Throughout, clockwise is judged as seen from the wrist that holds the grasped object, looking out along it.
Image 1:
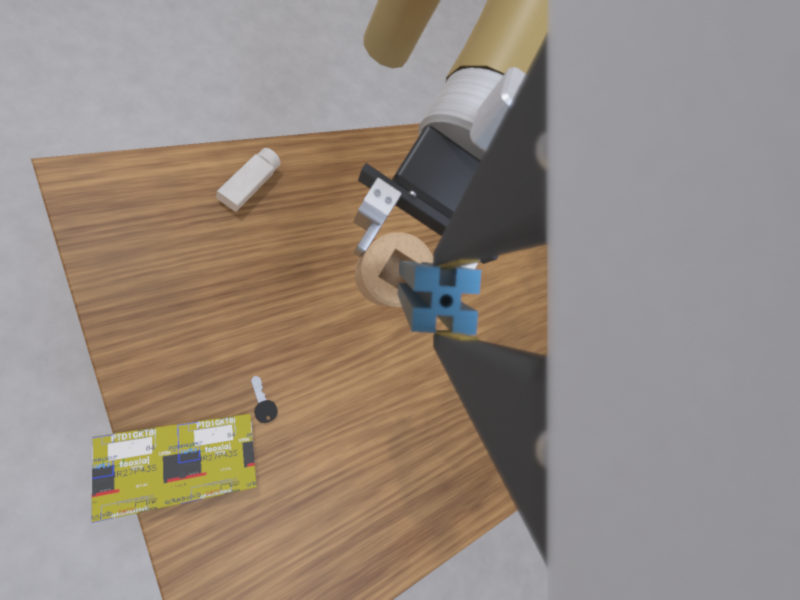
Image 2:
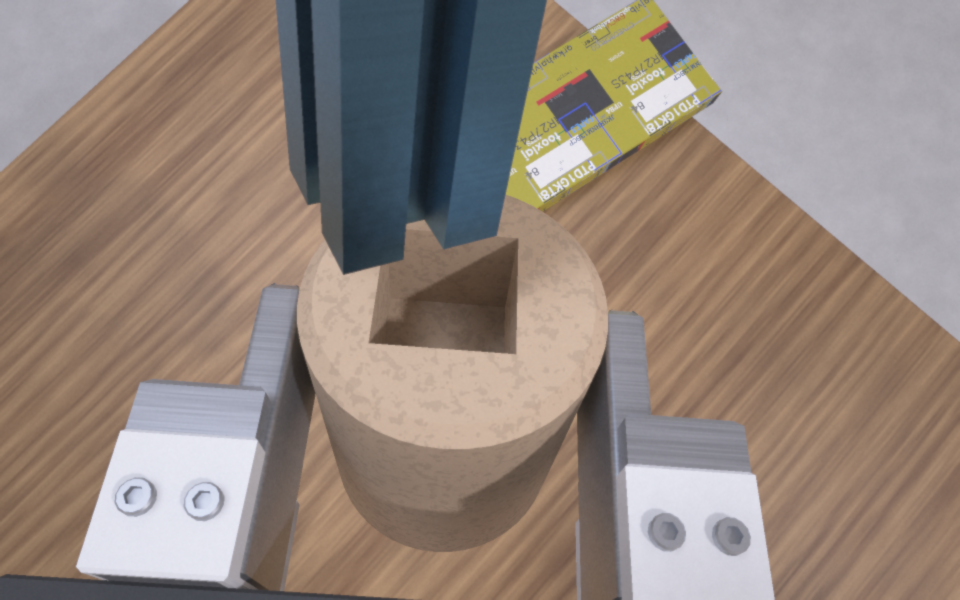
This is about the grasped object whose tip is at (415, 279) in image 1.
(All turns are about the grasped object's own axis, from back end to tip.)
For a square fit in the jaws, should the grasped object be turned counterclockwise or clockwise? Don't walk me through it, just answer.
counterclockwise
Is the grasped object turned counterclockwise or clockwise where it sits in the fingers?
clockwise
